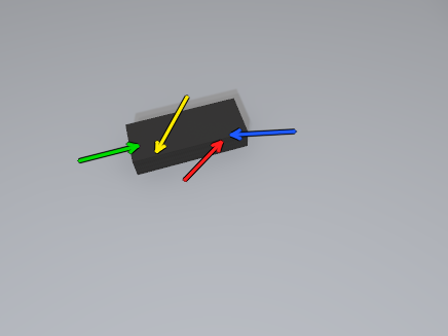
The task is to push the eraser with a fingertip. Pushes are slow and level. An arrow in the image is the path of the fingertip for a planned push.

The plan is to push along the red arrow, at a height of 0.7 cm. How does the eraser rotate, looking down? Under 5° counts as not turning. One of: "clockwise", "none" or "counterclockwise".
counterclockwise
